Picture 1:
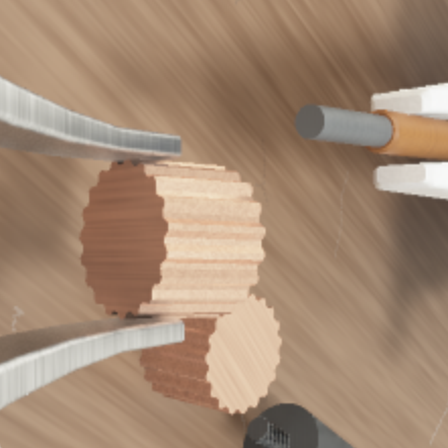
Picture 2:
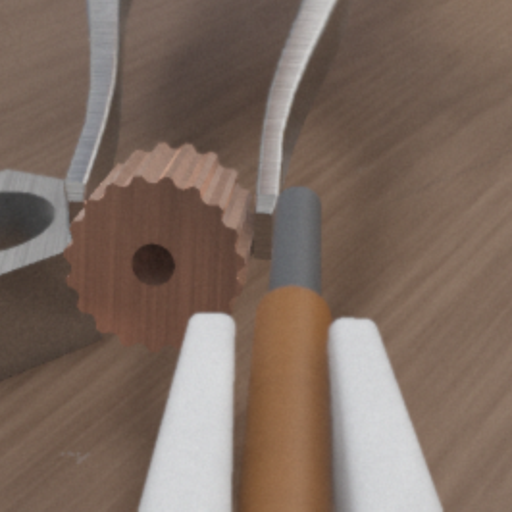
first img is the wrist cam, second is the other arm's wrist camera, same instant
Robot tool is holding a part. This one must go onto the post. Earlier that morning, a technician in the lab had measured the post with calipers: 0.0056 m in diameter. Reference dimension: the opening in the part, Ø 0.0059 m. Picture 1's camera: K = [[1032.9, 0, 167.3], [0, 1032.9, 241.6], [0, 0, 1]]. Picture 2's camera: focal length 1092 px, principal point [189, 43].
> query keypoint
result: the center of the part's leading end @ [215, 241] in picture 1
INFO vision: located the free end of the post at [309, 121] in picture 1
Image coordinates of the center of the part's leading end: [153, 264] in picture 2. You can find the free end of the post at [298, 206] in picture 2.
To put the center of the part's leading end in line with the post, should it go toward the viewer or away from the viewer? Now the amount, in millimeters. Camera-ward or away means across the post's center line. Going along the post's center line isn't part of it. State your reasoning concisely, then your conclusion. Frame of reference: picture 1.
Picture 1: leading end at [215, 241], post at [309, 121]
Picture 2: leading end at [153, 264], post at [298, 206]
Let g be the gap along the axis, d the offset away from picture 1's camera, and s the offset downward in picture 1
s ≈ 20.3 mm
In picture 1 it looks 12.3 mm out along the axis: 0.55 g + 0.83 d - 0.09 s = 12.3
In picture 2 it looks -8.9 mm out along the axis: 0.5 g - 0.86 d - 0.07 s = -8.9
Solving: g = 6.7 mm, d = 12.6 mm
=> Toward, 12.6 mm
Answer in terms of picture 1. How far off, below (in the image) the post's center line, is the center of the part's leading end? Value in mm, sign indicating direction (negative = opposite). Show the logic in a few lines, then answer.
Leading end at [215, 241], post at [309, 121]
Gap along the axis ≈ 6.7 mm
Pushed straight on, it lands at [239, 241]
Its miss has a component of 122.8 px toward the bottom of the picture
Scale that way ≈ 6.06 px/mm
Offset = 122.8 / 6.06 = 20.3 mm
=> 20.3
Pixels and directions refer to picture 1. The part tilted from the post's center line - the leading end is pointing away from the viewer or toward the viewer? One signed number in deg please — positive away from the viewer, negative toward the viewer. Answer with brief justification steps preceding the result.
If it were straight, the part would be seen about 38° from end-on
It's seen about 51° from end-on
Its tail end leans 51 - 38 = 13° away from the viewer, so its leading end points toward the viewer
=> -13
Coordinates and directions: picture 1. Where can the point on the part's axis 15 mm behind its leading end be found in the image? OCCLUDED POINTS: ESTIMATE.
[140, 238]
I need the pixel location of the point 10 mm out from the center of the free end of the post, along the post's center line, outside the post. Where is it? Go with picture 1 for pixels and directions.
[273, 116]
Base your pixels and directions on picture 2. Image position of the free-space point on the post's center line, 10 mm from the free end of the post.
[300, 167]
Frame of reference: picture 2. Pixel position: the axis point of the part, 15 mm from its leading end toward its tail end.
[171, 229]
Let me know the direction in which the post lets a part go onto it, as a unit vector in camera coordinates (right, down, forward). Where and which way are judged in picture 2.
[-0.11, 0.37, -0.92]
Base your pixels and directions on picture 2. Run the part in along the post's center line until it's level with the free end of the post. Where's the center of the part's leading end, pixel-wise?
[145, 294]
